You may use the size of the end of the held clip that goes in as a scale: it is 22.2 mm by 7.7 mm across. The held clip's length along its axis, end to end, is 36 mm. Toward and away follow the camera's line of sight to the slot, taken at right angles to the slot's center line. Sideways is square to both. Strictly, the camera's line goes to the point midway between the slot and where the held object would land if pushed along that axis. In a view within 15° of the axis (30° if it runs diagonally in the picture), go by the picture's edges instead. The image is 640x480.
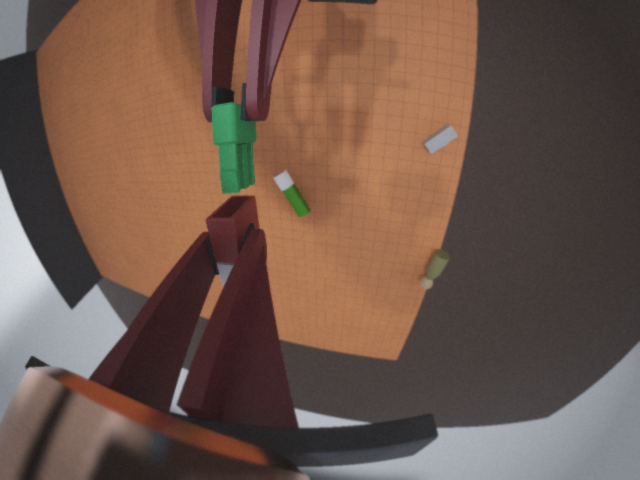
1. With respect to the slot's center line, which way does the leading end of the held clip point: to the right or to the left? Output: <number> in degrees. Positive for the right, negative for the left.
-3
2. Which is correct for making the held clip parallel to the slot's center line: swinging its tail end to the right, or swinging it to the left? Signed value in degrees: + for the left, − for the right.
3
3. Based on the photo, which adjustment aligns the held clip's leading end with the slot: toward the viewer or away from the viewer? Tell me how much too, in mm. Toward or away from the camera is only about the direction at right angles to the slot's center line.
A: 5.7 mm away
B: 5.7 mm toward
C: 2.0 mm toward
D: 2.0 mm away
C
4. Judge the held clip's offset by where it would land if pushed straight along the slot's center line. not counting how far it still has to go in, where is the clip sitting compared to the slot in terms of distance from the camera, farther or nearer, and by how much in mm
farther, 2.0 mm
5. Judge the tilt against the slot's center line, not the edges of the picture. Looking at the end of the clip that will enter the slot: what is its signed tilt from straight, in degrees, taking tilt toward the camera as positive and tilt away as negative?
7°
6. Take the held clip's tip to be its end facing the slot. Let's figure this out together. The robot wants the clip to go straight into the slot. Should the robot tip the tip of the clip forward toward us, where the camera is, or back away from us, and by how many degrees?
Back away from us, 7 degrees.
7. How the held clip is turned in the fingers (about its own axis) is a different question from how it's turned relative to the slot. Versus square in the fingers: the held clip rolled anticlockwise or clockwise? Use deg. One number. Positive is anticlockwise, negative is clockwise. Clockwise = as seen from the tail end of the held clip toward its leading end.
0
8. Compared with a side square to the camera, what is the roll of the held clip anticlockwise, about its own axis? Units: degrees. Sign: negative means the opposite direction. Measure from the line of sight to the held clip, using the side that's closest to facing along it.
-24
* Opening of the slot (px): (231, 206)
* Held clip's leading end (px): (239, 188)
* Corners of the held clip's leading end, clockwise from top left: (221, 193), (240, 184), (255, 184), (238, 193)
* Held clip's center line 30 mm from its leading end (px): (235, 120)
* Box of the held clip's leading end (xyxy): [221, 184, 255, 193]
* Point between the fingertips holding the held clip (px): (236, 121)
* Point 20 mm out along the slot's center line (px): (225, 161)
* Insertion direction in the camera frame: [0.02, 0.87, 0.50]
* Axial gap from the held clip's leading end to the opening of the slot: 6.7 mm
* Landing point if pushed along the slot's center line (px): (241, 202)
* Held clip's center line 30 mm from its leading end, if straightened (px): (231, 120)
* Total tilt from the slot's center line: 8°
